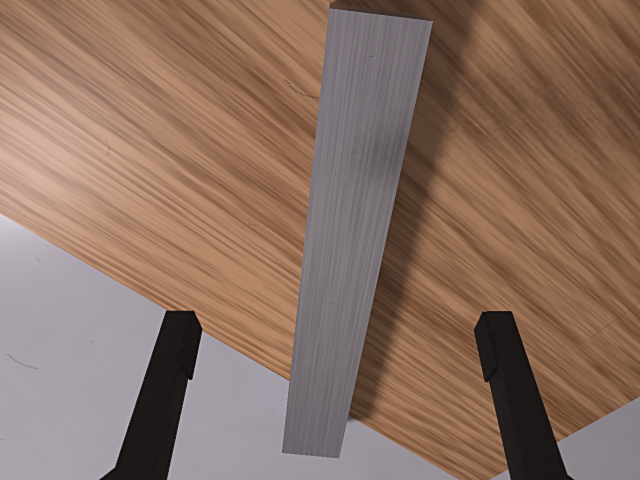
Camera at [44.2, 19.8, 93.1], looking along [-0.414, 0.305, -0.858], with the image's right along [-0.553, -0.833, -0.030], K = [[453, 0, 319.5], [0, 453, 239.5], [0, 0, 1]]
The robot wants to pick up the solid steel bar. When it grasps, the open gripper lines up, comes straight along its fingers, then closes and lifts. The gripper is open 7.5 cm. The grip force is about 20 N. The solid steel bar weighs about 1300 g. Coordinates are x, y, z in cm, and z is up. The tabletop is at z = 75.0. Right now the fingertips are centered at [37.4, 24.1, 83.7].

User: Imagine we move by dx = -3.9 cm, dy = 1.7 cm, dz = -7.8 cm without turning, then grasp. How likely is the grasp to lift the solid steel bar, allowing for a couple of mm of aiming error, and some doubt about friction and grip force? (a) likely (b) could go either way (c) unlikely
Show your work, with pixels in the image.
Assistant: Open fingertips: [269, 278] and [431, 278]
Their height above the table: 0.9 cm
Way in: clear.
The fingers overlap it by 1.7 cm from their tips.
Width at the pads: 3.3 cm
Once gripped, the pads press on it about 5° from head-on.
Weight: about 1300 g
Center of mass: [335, 283]
The pads can hold that.
Answer: a
